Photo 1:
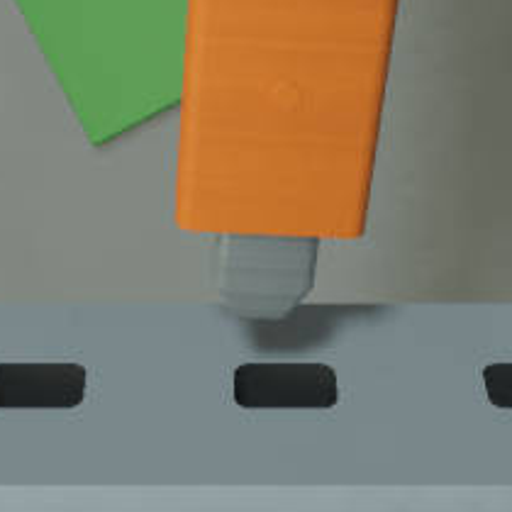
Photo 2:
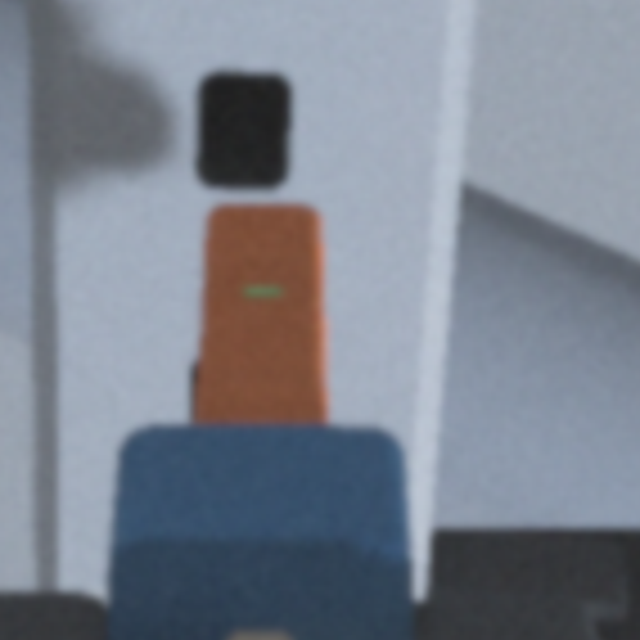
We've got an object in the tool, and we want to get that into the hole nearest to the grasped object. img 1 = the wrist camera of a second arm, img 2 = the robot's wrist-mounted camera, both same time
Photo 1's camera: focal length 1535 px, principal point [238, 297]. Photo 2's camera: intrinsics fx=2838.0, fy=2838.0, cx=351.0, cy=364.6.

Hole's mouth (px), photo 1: [285, 385]
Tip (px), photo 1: [258, 307]
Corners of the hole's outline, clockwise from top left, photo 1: [233, 363], [334, 363], [338, 408], [234, 408]
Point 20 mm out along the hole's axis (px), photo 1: [290, 224]
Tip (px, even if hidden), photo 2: [263, 240]
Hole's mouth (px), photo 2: [243, 131]
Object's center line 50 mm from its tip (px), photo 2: [260, 629]
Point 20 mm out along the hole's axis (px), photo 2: [245, 270]
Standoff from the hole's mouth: 11 mm
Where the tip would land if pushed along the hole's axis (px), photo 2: [261, 165]
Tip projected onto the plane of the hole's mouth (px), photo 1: [257, 394]
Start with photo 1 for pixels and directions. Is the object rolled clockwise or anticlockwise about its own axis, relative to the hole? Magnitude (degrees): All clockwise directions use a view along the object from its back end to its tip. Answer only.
Anticlockwise, 2°
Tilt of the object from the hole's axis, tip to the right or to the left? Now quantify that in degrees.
Left, 4°
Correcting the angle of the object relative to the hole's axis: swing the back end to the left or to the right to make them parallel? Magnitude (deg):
Left, 4°
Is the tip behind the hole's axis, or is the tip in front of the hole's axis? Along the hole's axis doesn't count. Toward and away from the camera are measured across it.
In front
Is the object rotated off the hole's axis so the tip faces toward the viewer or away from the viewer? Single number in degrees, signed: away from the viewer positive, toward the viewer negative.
-1
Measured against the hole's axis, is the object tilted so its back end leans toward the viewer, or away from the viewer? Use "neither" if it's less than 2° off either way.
neither
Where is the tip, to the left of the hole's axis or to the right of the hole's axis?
Left
